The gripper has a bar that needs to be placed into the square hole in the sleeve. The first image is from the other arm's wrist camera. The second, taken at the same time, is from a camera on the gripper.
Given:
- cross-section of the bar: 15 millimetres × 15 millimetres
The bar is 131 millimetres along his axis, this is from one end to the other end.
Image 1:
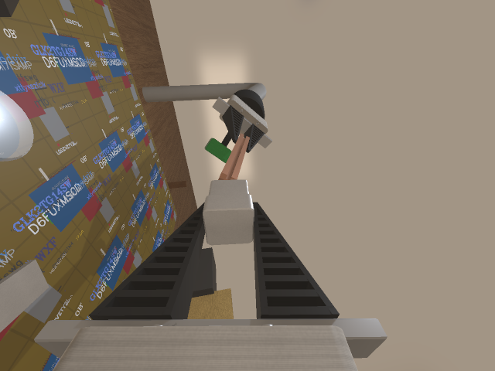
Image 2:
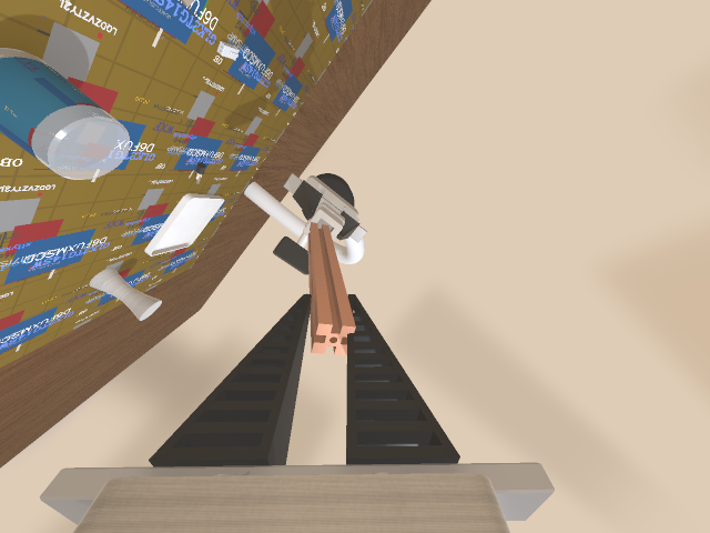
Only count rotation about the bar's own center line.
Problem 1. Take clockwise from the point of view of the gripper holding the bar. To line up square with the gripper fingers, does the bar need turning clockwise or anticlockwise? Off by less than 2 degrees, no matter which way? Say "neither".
anticlockwise

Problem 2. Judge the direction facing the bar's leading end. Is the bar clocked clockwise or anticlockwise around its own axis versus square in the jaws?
anticlockwise

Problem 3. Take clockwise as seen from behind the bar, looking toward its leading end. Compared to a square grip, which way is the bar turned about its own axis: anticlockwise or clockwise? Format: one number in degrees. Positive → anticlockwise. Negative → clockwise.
-13

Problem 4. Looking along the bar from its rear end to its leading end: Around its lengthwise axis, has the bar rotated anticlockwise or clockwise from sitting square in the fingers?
clockwise
